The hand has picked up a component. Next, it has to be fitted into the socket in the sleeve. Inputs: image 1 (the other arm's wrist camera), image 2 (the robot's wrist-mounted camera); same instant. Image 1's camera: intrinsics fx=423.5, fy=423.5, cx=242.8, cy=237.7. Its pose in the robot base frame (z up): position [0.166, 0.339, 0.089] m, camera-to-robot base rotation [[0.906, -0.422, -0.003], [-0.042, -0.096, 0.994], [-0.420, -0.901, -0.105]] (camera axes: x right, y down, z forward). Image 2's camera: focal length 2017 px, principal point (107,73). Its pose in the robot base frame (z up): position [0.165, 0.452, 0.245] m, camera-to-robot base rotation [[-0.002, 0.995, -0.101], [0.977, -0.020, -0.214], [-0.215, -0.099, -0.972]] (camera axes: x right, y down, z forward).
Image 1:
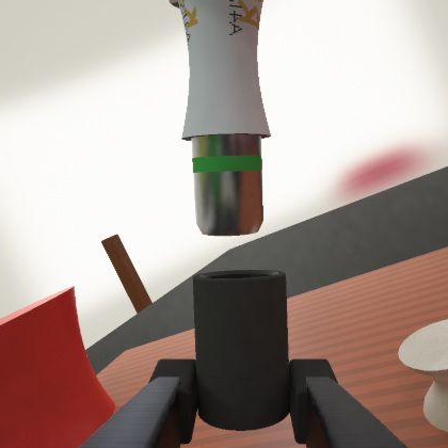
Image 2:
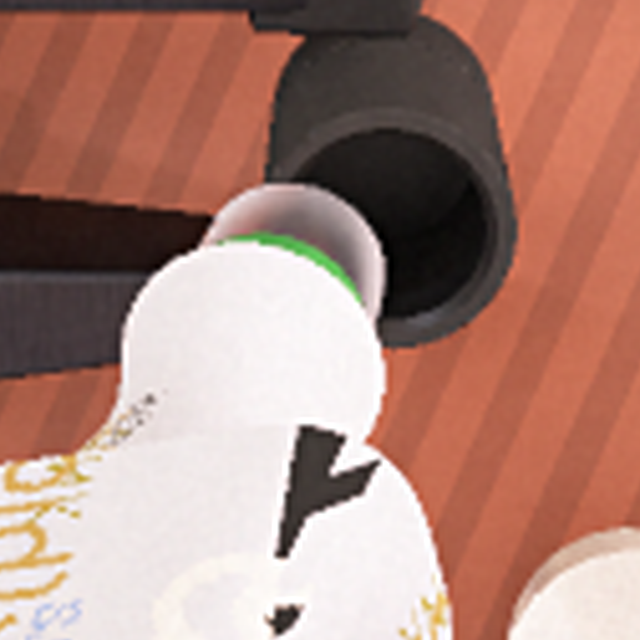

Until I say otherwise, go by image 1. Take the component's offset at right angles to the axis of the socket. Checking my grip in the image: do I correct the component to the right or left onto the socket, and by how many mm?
Right, 1.8 mm
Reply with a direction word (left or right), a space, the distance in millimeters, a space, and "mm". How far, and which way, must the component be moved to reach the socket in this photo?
right 1.8 mm
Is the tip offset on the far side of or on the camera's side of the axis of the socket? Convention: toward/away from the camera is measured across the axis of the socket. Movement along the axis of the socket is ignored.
camera's side
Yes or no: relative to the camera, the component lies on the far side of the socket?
No
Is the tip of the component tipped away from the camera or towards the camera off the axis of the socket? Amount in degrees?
8° away
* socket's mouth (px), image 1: (239,273)
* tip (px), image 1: (230,231)
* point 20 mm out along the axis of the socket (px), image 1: (236,189)
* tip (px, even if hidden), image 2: (296,260)
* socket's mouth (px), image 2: (386,232)
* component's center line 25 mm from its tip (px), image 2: (238,397)
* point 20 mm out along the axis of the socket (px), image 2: (390,330)
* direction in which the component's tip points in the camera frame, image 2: [0.25, -0.29, 0.92]
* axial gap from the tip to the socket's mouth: 10.1 mm
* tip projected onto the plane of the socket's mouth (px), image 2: (300,215)
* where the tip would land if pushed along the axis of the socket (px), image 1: (231,277)
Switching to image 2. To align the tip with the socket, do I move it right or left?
right
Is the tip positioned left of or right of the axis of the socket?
left
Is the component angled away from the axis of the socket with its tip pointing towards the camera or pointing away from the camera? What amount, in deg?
0°
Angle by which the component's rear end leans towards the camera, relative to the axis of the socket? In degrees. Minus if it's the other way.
0
